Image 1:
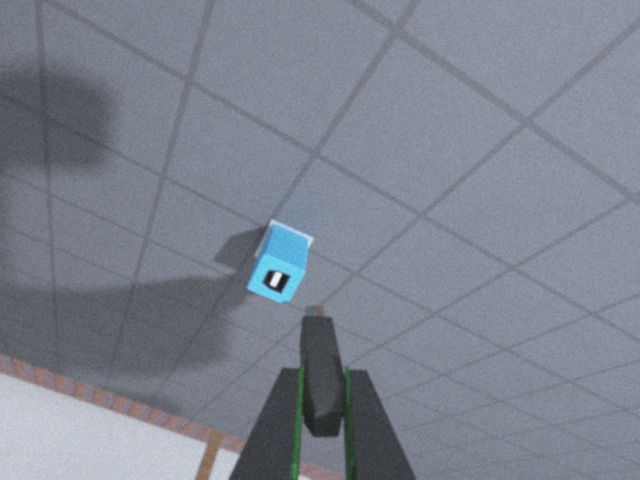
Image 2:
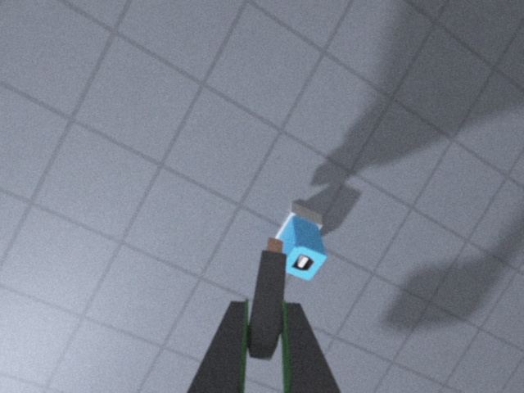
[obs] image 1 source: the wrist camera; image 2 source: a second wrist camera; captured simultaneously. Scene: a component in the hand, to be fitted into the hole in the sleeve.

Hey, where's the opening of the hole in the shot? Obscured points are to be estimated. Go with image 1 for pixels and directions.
(275, 280)

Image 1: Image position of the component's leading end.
(313, 313)

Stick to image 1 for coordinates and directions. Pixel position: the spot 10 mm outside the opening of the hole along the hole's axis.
(271, 295)

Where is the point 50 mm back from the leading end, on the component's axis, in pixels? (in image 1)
(326, 414)

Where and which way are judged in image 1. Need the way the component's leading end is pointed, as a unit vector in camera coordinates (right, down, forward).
[-0.09, -0.39, 0.92]

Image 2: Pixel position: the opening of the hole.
(303, 263)

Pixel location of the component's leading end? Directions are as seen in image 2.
(274, 244)

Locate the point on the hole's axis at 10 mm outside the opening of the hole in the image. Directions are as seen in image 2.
(305, 277)

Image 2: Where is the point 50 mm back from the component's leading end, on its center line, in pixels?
(262, 342)

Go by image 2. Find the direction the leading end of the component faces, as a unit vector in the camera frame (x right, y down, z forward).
[0.12, -0.55, 0.83]

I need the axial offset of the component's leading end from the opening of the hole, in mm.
2.4 mm

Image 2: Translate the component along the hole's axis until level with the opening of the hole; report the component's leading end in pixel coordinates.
(274, 241)

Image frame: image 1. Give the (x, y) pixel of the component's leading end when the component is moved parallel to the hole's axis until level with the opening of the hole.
(313, 309)

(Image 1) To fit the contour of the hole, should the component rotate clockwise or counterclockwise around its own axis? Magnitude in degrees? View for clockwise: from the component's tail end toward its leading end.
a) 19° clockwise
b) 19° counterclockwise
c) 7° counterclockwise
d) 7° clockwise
a

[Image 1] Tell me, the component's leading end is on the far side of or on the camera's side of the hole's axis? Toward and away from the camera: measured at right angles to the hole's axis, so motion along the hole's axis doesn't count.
far side

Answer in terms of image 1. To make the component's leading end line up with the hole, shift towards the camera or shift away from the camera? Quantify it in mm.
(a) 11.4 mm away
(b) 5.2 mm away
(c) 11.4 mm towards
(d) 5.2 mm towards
c

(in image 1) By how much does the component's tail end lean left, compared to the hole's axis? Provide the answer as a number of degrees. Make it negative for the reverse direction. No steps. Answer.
-6

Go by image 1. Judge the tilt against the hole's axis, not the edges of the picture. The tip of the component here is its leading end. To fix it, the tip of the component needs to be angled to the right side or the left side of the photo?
It needs to be angled to the right side.

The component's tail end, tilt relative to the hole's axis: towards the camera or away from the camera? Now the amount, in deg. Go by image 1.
towards, 6°

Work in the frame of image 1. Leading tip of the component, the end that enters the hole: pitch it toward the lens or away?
Toward the lens
